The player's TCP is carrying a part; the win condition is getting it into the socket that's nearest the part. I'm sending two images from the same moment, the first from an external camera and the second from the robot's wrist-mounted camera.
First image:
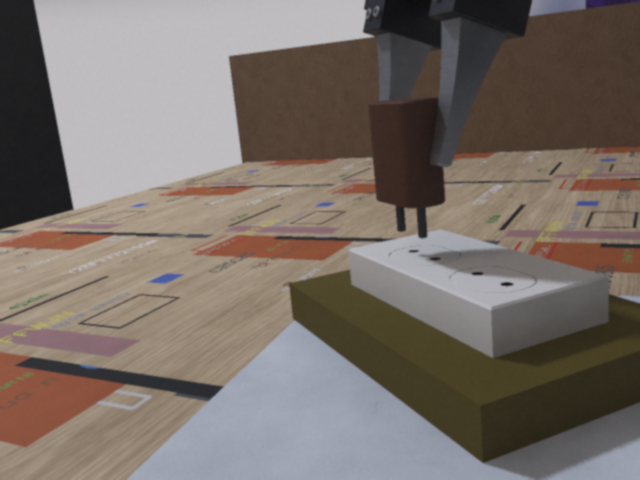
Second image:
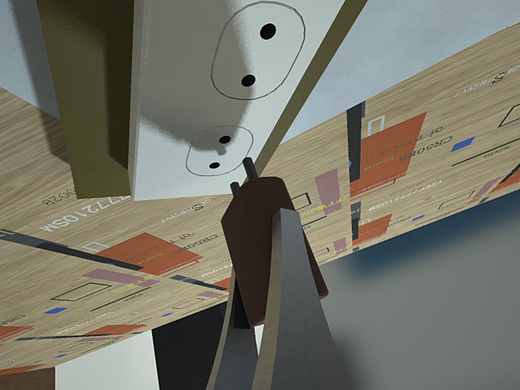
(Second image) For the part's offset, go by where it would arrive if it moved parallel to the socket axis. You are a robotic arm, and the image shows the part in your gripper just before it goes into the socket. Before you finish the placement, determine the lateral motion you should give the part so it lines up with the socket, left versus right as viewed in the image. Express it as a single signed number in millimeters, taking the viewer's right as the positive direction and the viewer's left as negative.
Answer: -6.4 mm
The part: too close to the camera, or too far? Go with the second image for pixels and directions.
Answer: Too far
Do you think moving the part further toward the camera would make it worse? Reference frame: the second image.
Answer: No
